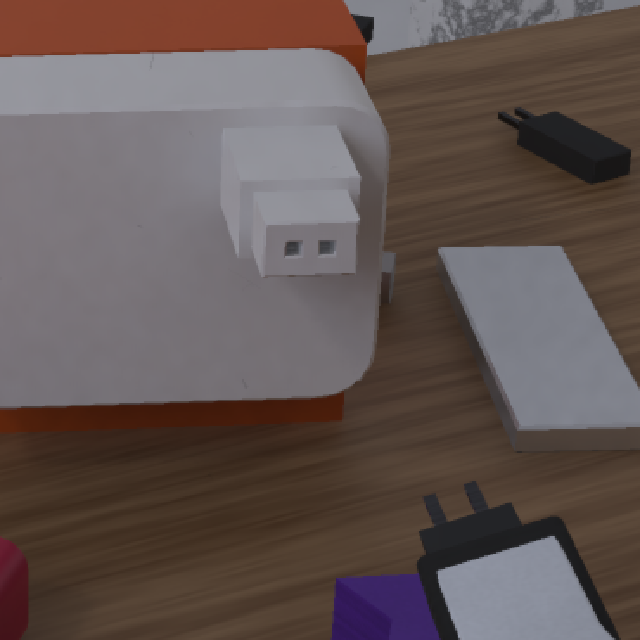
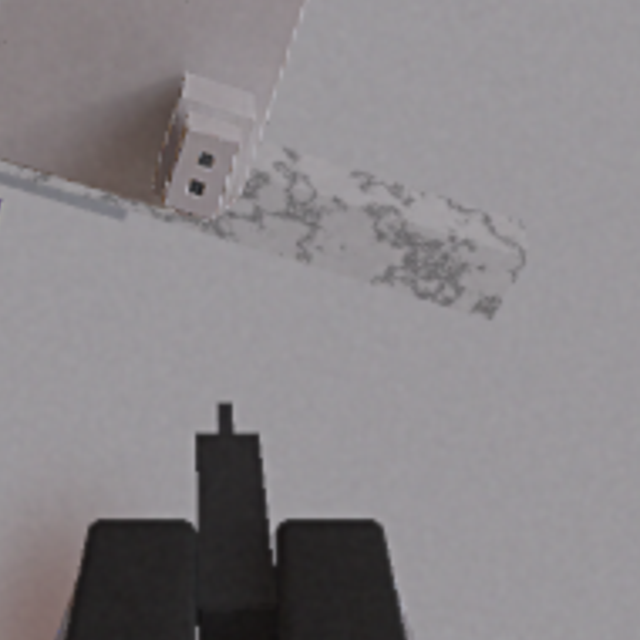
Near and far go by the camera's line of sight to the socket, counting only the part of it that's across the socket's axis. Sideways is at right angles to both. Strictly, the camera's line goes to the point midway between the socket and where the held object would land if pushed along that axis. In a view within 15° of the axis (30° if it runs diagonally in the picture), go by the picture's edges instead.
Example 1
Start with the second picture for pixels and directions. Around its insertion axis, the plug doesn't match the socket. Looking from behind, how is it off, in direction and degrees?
Counter-clockwise by 18°
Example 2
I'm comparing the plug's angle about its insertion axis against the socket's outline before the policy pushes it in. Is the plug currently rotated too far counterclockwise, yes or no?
Yes.
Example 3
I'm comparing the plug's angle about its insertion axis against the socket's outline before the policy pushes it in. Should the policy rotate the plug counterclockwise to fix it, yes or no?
No.
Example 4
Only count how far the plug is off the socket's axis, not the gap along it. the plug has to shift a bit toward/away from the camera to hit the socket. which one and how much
toward, 5 mm
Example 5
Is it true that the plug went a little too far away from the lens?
Yes
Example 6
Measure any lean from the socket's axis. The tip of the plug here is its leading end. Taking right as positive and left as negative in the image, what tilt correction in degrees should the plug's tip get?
2°
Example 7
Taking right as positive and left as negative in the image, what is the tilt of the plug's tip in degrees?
-2°
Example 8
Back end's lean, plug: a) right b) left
a
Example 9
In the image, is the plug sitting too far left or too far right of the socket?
Right
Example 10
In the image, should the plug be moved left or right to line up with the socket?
Left
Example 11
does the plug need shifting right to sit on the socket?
no
